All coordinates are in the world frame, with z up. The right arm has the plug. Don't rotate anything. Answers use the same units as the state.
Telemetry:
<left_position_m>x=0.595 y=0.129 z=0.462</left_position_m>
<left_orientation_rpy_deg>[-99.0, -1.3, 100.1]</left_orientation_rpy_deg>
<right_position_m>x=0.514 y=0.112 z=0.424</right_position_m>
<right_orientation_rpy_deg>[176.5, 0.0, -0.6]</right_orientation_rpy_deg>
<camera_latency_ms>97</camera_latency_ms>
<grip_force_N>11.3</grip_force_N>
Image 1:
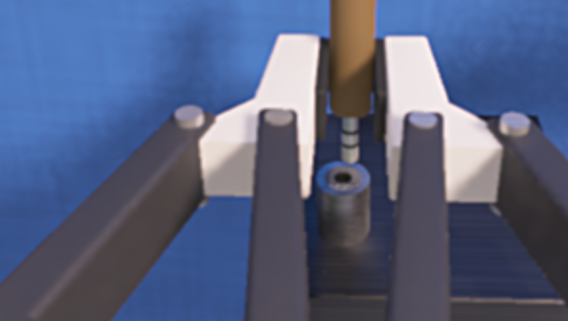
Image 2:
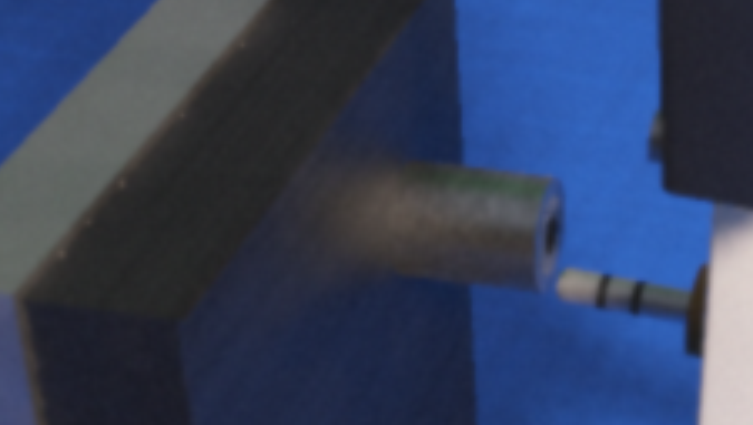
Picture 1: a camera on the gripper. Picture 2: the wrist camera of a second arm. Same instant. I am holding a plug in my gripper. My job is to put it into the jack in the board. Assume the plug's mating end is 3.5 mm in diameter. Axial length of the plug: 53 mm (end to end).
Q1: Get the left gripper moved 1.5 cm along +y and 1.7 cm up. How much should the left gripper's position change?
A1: x=0.000 y=0.015 z=0.017
